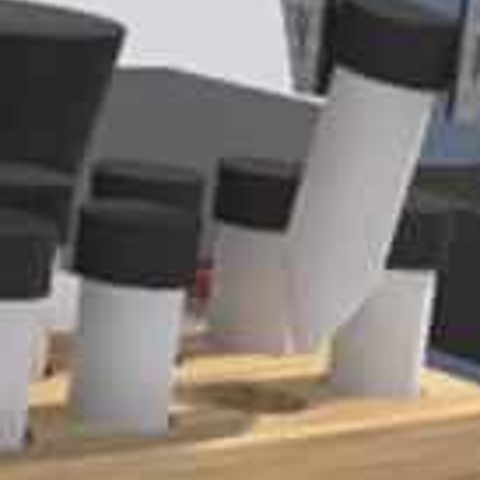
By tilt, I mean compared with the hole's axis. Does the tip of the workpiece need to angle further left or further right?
Further right

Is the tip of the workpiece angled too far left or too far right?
Too far left

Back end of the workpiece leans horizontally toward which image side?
Right

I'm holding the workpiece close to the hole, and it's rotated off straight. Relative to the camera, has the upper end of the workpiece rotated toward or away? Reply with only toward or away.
toward

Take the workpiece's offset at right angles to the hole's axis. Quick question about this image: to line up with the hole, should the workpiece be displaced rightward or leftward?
It should be displaced leftward.
